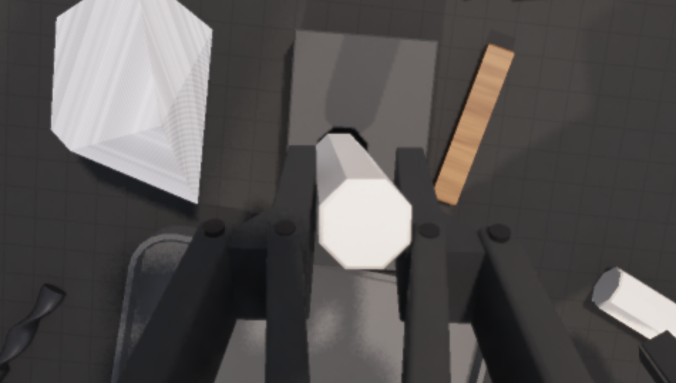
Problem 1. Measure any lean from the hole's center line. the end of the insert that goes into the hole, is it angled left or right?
left

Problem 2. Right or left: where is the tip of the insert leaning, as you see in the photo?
left

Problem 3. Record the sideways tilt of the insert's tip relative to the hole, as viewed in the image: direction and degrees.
Left, 4°

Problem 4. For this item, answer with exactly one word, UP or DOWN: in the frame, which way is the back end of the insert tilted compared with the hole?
UP

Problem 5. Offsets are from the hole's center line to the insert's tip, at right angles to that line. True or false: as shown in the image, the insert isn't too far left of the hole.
False

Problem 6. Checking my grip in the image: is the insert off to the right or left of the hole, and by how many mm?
Left, 1 mm
